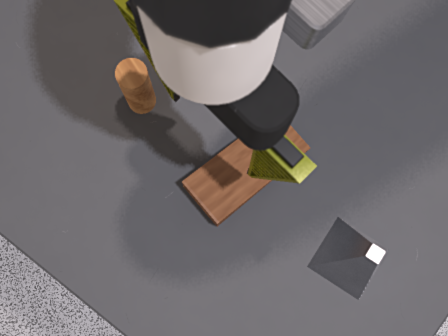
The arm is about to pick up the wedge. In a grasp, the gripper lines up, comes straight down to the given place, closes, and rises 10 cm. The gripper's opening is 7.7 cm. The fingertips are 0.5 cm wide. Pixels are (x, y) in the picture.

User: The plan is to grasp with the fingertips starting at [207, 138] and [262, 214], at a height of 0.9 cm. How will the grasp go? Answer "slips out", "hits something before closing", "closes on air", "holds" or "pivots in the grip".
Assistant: holds
